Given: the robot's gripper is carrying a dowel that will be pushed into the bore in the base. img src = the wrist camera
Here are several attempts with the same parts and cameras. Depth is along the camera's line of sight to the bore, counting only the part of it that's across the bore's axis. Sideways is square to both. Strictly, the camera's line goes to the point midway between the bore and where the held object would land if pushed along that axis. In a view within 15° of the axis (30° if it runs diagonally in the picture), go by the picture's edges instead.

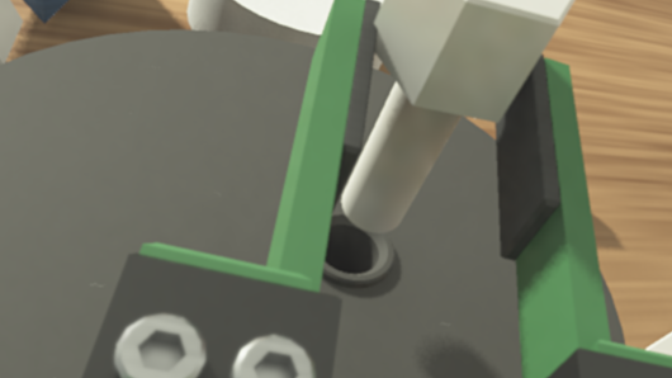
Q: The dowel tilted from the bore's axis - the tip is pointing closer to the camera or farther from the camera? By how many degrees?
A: 8 degrees farther
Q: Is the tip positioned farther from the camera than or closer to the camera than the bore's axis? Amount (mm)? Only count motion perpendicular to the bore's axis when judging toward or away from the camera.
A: 1.9 mm closer
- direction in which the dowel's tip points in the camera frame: [-0.38, 0.66, 0.65]

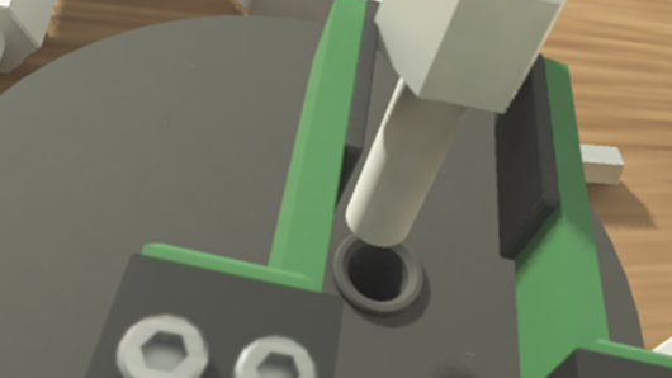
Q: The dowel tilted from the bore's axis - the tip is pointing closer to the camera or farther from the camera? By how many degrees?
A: 7 degrees closer
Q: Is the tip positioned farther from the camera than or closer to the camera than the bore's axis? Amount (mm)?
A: 2.2 mm closer
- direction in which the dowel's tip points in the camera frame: [-0.36, 0.74, 0.58]

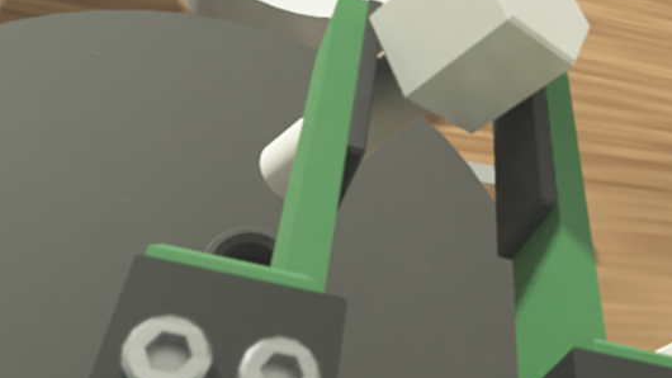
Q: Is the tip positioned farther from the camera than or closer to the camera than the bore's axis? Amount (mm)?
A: 5.5 mm farther
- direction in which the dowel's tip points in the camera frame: [-0.70, 0.49, 0.52]
